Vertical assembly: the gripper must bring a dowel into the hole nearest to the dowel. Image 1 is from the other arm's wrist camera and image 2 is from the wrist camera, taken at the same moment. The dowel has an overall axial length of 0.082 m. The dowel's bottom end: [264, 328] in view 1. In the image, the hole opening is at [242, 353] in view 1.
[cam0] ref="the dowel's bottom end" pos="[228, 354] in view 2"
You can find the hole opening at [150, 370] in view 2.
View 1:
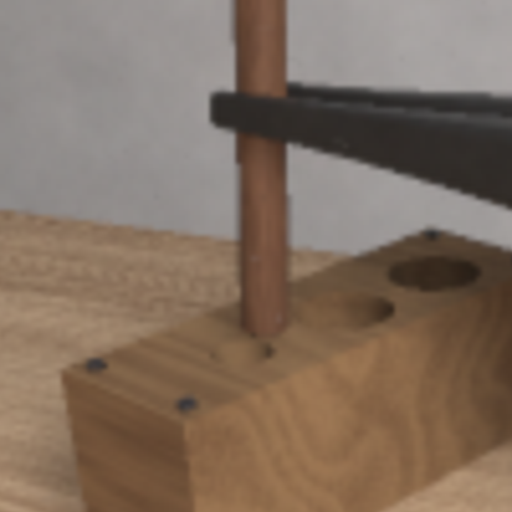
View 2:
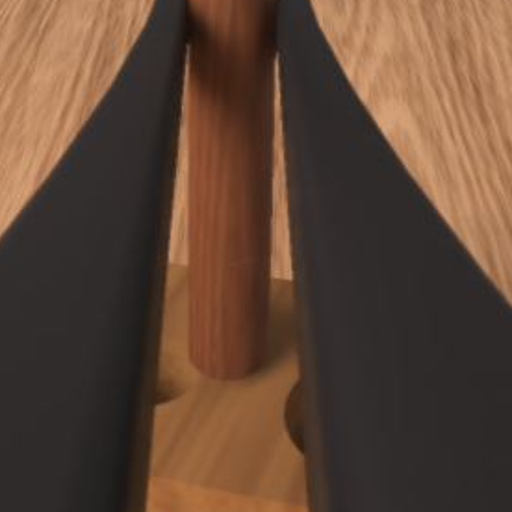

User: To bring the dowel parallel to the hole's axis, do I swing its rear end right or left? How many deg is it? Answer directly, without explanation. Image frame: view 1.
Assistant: left, 4.6 degrees
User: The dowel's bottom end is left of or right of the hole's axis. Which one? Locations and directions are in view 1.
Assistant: right
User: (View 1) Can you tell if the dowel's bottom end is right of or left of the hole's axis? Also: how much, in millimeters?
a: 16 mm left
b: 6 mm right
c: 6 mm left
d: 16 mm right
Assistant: b
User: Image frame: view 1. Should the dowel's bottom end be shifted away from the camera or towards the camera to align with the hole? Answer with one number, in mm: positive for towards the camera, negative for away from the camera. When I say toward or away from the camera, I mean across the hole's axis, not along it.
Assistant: 9
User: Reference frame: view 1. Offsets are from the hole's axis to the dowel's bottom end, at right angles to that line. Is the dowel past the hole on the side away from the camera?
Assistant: Yes
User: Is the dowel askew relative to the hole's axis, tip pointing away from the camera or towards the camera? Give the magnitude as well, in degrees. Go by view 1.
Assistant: towards, 1.5 degrees
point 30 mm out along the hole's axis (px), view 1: [228, 223]
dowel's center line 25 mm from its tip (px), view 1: [263, 221]
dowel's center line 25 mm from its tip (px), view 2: [230, 194]
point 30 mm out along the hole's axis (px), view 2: [134, 171]
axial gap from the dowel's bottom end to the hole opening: 2 mm
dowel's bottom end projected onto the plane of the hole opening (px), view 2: [229, 365]
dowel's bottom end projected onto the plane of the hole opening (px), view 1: [265, 335]
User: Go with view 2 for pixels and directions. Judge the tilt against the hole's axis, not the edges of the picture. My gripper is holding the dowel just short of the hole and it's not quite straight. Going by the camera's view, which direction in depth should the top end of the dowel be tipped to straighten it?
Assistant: Away from the camera
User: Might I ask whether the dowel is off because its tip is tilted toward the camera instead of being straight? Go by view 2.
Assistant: No
